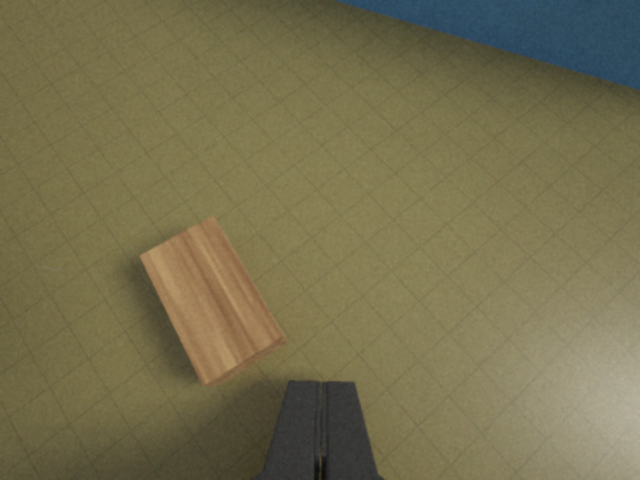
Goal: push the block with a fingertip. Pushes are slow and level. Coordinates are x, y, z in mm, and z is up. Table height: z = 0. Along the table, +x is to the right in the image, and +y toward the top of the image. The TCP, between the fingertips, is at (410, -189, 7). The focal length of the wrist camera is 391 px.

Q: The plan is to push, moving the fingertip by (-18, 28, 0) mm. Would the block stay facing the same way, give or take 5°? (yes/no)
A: no
